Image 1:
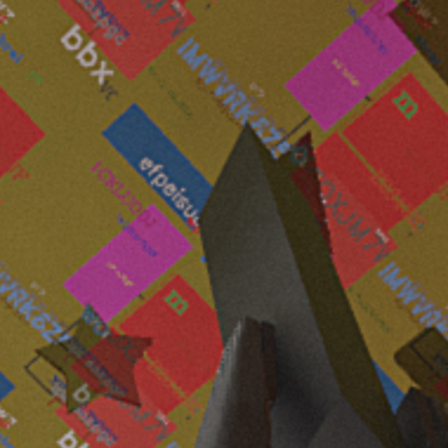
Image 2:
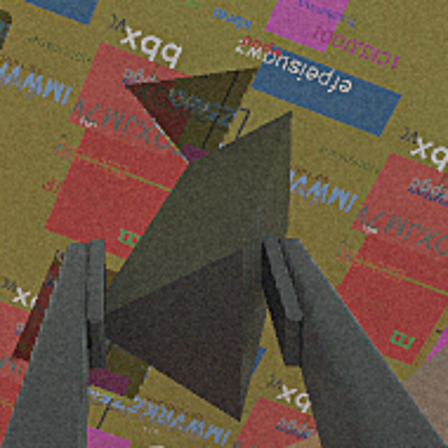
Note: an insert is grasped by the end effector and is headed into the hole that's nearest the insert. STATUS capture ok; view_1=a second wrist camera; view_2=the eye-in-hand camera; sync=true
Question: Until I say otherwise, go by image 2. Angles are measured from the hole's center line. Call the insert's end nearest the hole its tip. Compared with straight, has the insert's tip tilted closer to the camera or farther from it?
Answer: Farther from the camera.
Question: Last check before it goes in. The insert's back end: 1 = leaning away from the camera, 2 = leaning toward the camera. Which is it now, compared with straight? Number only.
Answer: 2
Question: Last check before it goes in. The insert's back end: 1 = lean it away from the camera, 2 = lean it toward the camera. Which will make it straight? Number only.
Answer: 1
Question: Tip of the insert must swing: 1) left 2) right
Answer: 1
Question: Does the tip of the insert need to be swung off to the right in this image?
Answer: No.
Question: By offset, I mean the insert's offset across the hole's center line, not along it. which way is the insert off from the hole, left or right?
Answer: right
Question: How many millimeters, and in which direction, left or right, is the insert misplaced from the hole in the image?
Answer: 9.1 mm, right
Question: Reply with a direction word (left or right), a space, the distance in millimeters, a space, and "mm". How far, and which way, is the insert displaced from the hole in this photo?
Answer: right 9.1 mm
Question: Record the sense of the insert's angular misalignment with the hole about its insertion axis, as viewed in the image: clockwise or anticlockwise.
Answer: anticlockwise
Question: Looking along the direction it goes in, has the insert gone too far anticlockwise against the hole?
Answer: Yes
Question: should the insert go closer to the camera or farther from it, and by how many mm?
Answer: closer to the camera, 6.4 mm
